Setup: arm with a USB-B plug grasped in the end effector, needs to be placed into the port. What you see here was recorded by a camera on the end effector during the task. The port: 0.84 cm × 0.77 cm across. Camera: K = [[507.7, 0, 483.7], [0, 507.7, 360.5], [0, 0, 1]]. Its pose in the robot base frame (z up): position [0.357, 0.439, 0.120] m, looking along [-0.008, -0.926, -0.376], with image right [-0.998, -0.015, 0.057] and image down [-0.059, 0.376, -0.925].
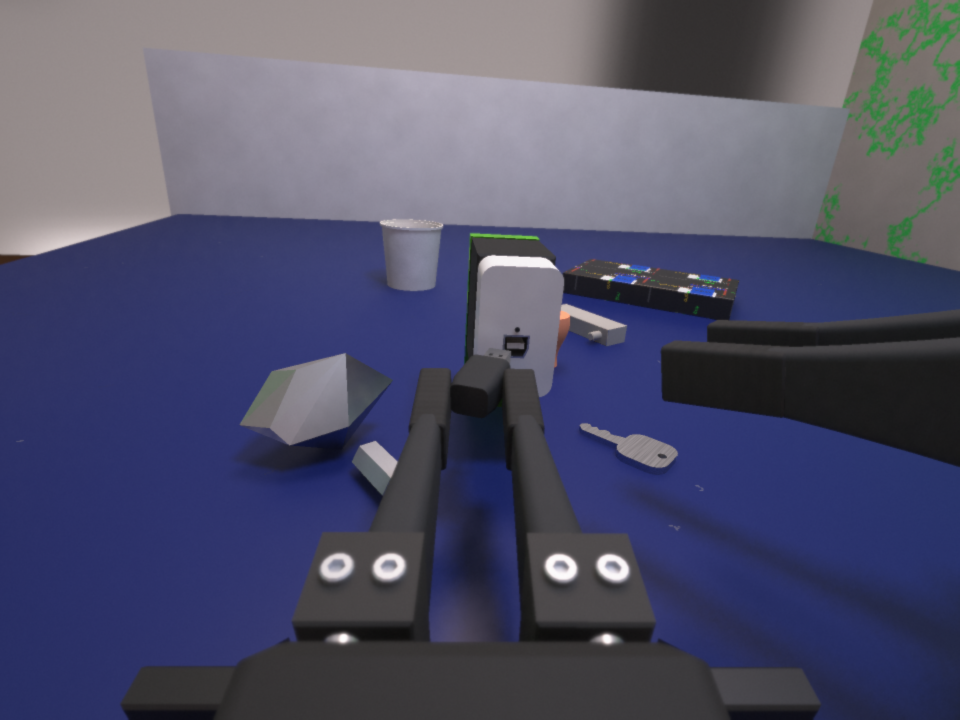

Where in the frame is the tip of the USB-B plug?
[500, 358]
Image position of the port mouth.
[515, 346]
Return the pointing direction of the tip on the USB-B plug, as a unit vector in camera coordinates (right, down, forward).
[0.31, -0.39, 0.87]
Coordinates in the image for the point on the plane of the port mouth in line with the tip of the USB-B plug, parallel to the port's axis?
[498, 352]
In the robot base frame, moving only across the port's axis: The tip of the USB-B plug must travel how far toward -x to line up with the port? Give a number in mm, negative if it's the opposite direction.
+6.4
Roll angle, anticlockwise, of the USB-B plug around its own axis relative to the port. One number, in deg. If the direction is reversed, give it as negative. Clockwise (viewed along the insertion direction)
+1
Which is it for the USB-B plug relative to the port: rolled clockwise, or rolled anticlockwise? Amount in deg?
anticlockwise, 1°
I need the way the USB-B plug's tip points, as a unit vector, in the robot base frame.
[-0.29, -0.95, 0.06]
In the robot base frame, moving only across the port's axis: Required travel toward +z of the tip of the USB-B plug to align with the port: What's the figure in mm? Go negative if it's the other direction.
+2.4
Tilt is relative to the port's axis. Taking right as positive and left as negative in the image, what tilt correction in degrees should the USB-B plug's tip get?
-22°
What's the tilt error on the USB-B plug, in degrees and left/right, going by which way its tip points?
22° right
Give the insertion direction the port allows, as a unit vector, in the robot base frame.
[0.09, -1.00, 0.00]
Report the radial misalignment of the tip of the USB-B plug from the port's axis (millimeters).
6.8 mm
